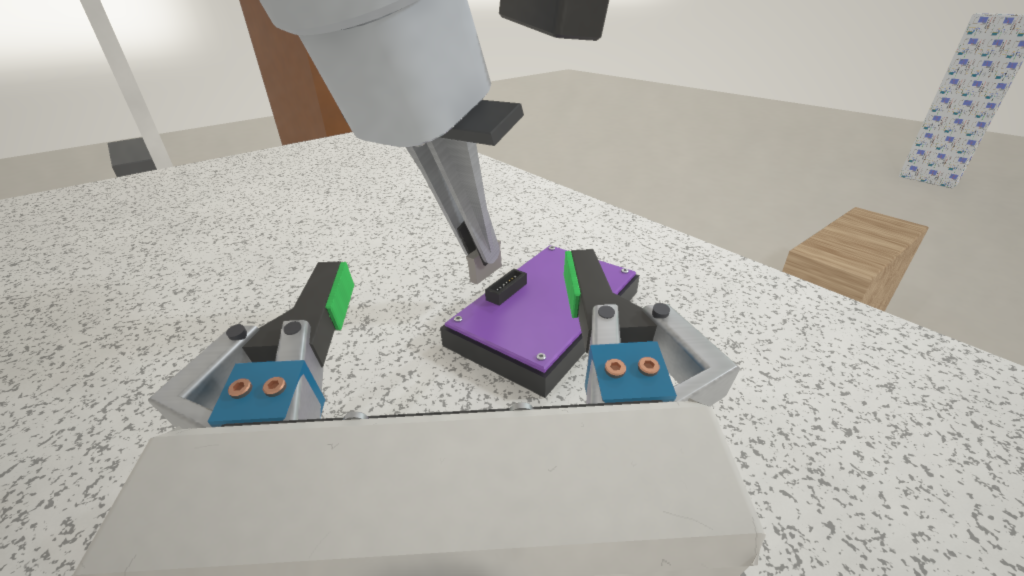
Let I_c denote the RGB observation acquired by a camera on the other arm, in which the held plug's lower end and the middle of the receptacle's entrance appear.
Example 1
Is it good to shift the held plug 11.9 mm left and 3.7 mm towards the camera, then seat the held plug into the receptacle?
Not yet. That move goes the wrong way. Swing the held plug's tail end 2 degrees right, pivoting on its bottom. Shift the held plug 11.9 mm right and 3.7 mm towards the camera. Then push it straight in.
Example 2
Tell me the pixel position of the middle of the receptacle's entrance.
(506, 280)
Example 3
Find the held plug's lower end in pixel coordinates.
(486, 274)
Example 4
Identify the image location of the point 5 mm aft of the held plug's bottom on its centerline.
(485, 267)
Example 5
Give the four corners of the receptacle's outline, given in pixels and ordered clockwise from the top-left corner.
(489, 288), (514, 270), (522, 273), (498, 291)
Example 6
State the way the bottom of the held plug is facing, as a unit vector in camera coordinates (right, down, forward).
[0.06, 0.83, 0.55]
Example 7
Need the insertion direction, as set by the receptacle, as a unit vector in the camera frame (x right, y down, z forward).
[0.02, 0.83, 0.55]
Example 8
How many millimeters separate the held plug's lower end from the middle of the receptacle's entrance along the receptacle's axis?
2.7 mm
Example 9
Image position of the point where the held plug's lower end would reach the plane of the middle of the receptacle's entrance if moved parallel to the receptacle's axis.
(486, 278)
